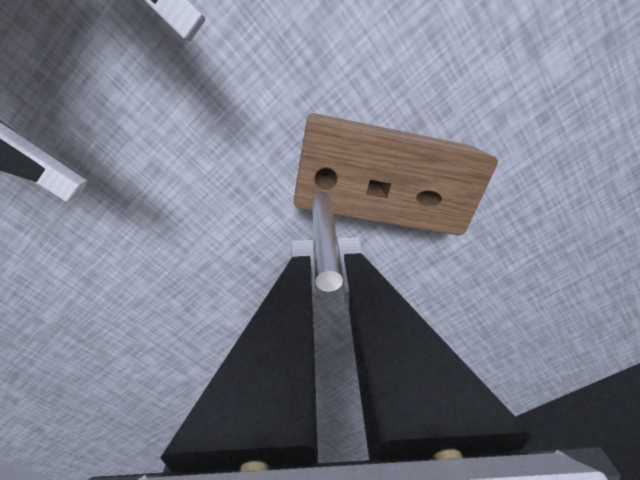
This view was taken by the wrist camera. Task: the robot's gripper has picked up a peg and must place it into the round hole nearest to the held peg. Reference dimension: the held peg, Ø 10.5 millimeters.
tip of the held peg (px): [321, 200]
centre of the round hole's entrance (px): [326, 179]
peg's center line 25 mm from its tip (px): [323, 224]
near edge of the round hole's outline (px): [324, 168]
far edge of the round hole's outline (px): [327, 190]
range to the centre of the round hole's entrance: 18.2 cm
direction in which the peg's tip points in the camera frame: [-0.04, -0.57, 0.82]
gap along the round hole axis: 12 mm
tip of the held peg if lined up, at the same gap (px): [326, 186]
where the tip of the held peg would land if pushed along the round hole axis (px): [321, 193]

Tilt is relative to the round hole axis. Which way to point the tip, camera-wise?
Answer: Away from the camera.

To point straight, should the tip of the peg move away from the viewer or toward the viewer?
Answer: away

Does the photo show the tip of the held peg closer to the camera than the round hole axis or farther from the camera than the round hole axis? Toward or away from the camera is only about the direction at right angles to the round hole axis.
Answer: farther

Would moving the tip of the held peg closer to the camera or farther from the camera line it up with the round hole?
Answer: closer

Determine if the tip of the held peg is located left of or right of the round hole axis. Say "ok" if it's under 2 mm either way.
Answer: left
